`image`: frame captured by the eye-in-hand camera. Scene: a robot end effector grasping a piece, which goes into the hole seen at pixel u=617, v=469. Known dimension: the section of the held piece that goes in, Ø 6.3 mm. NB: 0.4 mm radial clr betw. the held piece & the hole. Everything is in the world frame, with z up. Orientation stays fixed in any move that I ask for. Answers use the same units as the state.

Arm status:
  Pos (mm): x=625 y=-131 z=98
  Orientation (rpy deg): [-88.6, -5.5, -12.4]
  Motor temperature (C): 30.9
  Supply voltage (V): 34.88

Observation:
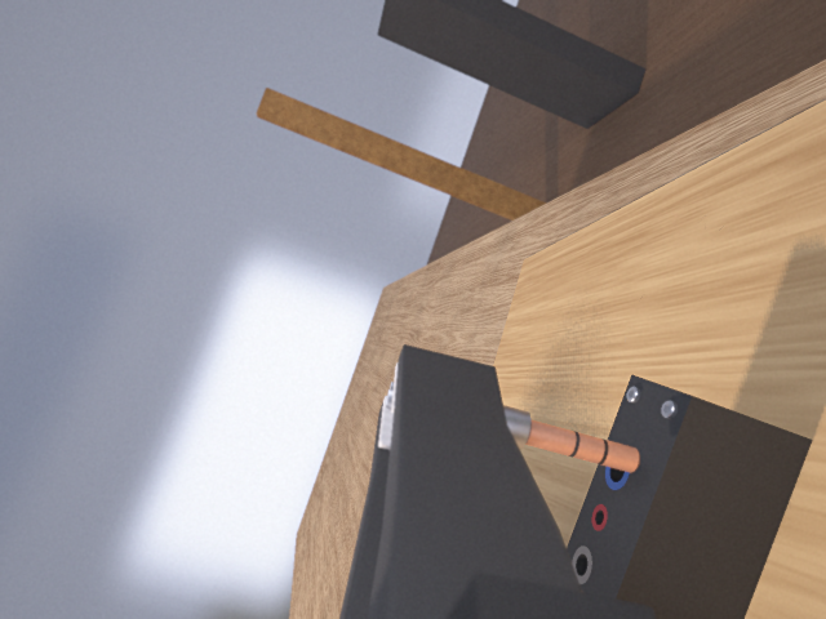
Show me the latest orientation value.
[-88.6, -5.5, -12.4]
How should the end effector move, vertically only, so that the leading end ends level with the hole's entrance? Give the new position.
x=625 y=-131 z=90
